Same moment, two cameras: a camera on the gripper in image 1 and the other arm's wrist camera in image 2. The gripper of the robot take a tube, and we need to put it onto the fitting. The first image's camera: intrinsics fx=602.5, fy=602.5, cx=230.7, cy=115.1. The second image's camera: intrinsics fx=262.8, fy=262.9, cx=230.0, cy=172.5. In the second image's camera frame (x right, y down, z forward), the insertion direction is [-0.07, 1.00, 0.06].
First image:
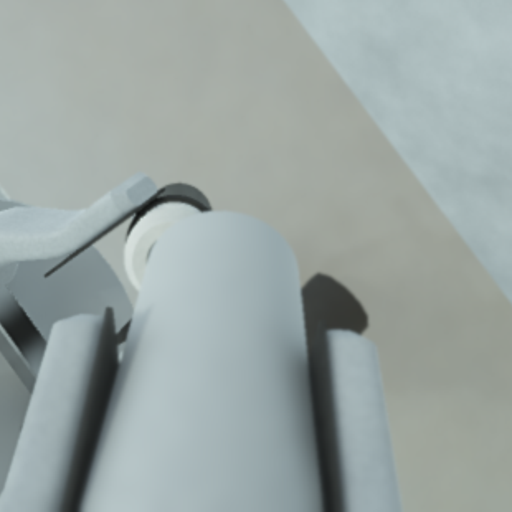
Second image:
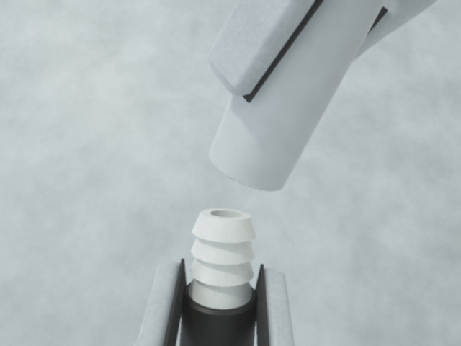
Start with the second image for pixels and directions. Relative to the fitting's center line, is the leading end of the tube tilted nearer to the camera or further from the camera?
further
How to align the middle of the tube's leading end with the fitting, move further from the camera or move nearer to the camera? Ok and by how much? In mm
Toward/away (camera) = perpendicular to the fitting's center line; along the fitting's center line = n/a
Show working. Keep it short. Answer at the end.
Leading end at (246, 168), fitting at (225, 213)
Gap along the axis ≈ 11.8 mm
Pushed straight on, it lands at (243, 210)
Its miss has a component of 5.0 px further from the camera
Scale that way ≈ 0.76 px/mm
Offset = 5.0 / 0.76 = 6.6 mm
=> nearer, 6.6 mm
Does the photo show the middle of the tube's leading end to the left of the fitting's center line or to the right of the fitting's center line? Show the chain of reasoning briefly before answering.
Leading end at (246, 168), fitting at (225, 213)
Gap along the axis ≈ 11.8 mm
Pushed straight on, it lands at (243, 210)
Its miss has a component of 17.5 px to the right
Scale that way ≈ 3.72 px/mm
Offset = 17.5 / 3.72 = 4.7 mm
=> right
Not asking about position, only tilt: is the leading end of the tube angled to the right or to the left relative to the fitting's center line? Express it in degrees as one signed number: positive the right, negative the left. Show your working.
Leading end at (246, 168)
30 mm back along its center line: (297, 58)
If it were straight, that would be at (254, 57)
The difference has a component of 38.0 px to the right
At about 3.98 px/mm, that's 38.0 / 3.98 = 9.5 mm
Its rear end leans asin(9.5 / 30) = 18° that way, so its leading end points to the left
=> -18
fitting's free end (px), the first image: (170, 260)
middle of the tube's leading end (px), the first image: (222, 274)
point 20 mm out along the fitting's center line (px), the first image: (166, 285)
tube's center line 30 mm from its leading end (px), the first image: (207, 458)
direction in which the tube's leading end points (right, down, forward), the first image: [0.04, -0.39, 0.92]
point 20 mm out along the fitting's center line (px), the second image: (231, 135)
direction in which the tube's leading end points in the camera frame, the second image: [-0.37, 0.84, 0.40]
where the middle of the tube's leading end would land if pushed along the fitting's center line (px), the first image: (218, 261)
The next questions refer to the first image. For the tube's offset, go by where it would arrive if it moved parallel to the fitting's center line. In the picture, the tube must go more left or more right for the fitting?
More left
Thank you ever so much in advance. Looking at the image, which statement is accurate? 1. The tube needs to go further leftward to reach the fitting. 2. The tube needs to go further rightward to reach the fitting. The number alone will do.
1
